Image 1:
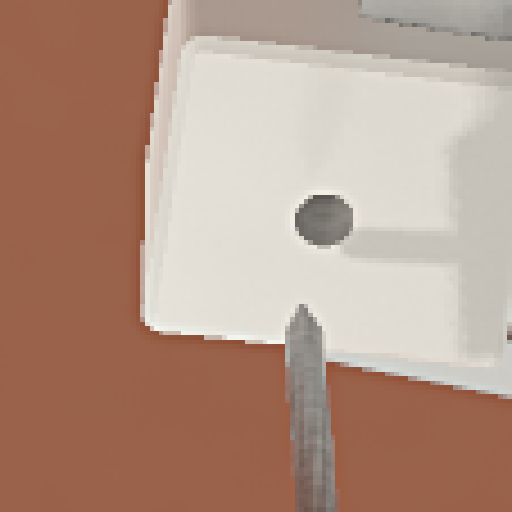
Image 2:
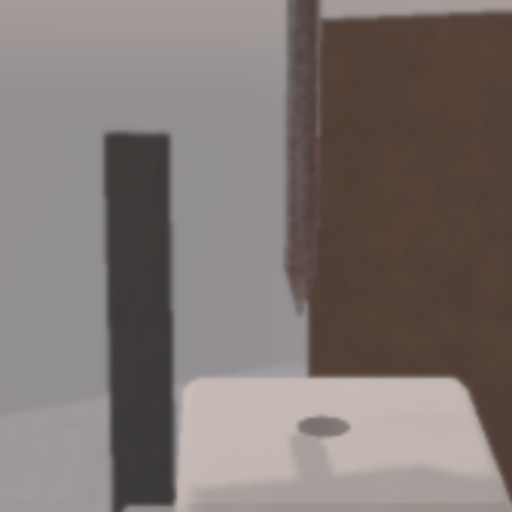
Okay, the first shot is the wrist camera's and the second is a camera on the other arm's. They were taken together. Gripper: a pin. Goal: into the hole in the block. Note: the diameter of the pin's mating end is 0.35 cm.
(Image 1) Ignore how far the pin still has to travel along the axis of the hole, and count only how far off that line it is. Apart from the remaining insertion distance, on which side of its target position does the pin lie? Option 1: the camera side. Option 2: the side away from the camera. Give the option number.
2
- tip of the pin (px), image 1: (301,304)
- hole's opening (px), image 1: (324,220)
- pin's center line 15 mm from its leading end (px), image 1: (308,394)
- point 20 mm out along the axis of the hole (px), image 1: (336,329)
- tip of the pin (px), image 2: (299,315)
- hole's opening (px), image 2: (323,426)
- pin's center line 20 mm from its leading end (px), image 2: (302,132)
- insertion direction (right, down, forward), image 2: [0.00, 0.95, 0.33]
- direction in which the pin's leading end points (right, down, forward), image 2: [0.00, 0.95, 0.32]
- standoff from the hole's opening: 11.9 mm
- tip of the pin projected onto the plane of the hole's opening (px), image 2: (298,418)
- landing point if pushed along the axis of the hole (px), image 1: (296,240)
